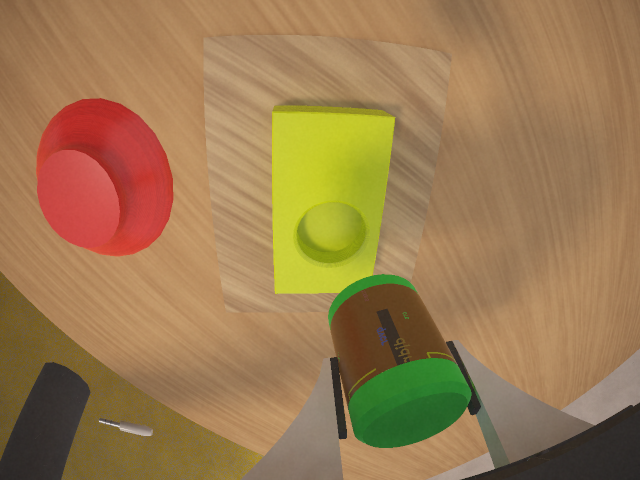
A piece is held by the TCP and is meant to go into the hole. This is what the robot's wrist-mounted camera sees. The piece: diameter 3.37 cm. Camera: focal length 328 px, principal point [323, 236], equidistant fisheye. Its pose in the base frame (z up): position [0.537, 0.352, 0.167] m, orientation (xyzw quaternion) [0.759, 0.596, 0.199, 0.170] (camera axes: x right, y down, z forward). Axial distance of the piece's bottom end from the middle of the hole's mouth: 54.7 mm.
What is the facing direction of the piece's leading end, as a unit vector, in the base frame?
[-0.01, -0.04, -1.00]
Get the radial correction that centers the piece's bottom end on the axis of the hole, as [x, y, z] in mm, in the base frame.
[-1.2, -8.3, 0.0]
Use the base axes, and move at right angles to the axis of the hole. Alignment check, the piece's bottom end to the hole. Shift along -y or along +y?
-y
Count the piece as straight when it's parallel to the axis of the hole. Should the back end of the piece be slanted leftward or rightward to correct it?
It should be slanted leftward.
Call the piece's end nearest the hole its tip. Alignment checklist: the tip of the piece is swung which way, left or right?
left
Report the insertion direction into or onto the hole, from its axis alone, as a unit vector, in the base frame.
[0.00, 0.00, -1.00]
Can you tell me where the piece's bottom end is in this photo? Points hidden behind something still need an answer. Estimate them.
[373, 308]
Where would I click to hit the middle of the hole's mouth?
[332, 236]
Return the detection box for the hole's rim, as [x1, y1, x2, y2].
[297, 204, 366, 264]
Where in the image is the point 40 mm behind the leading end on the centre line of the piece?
[407, 400]
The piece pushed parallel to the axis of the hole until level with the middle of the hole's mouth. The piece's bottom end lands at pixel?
[348, 234]
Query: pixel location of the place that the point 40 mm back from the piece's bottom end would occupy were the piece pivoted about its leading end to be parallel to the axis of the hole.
[402, 401]
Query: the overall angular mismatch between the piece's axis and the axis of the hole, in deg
2.4 deg
